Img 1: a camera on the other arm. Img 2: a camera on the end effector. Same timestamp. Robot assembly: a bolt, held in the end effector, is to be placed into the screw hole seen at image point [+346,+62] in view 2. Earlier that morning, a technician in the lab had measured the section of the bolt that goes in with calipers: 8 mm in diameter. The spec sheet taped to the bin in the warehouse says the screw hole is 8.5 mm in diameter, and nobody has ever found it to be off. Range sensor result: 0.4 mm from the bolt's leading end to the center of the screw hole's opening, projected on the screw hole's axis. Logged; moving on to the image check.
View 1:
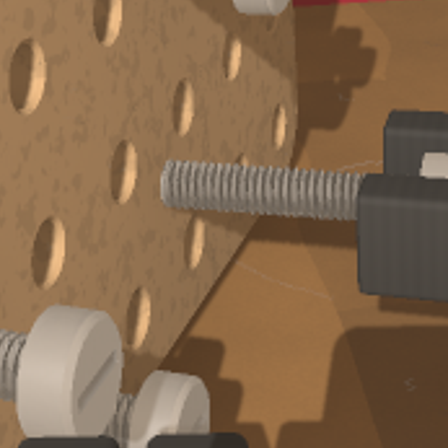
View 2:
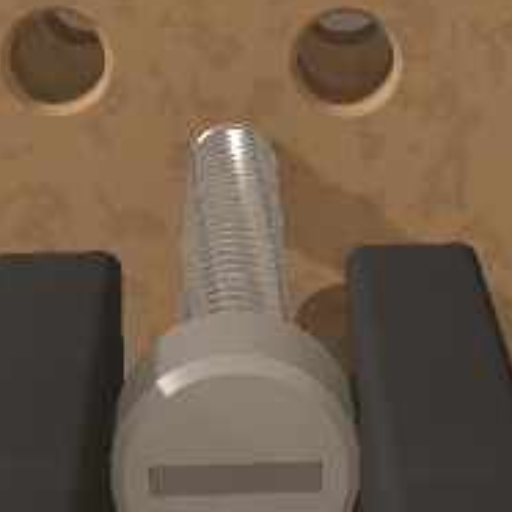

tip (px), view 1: x=167, y=182
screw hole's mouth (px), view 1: x=183, y=107
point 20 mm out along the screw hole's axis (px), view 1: x=298, y=116
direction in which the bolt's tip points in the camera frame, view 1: [-0.95, -0.03, 0.31]
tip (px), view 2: x=232, y=163
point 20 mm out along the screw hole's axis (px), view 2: x=348, y=151
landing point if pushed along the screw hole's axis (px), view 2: x=232, y=162
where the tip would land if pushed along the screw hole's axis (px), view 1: x=165, y=182
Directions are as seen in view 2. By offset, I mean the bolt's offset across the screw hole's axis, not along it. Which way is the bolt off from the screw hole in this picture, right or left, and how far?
Left, 9.3 mm
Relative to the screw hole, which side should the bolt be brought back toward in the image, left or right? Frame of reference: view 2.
Right
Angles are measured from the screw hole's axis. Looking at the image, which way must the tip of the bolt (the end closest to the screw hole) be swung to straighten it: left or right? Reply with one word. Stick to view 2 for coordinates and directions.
right
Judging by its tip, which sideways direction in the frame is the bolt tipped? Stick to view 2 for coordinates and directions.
Left
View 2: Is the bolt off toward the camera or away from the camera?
away from the camera
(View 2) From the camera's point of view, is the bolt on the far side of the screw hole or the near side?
The far side
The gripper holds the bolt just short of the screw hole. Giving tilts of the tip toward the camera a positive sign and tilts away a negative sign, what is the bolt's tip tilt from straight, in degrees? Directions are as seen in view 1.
+3°
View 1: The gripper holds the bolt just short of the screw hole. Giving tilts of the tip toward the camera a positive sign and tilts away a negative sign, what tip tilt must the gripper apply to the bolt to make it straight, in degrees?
-3°
